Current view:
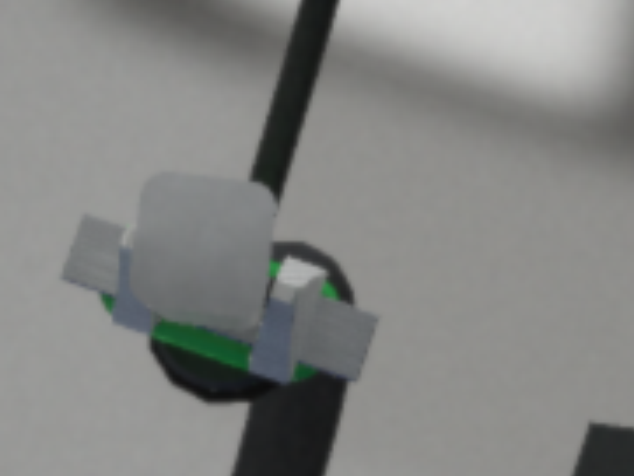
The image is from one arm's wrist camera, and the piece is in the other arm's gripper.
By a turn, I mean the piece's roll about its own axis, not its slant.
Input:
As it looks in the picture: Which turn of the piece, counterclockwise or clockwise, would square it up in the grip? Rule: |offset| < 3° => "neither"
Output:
Clockwise

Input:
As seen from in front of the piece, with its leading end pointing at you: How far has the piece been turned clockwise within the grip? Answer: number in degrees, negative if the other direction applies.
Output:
-12
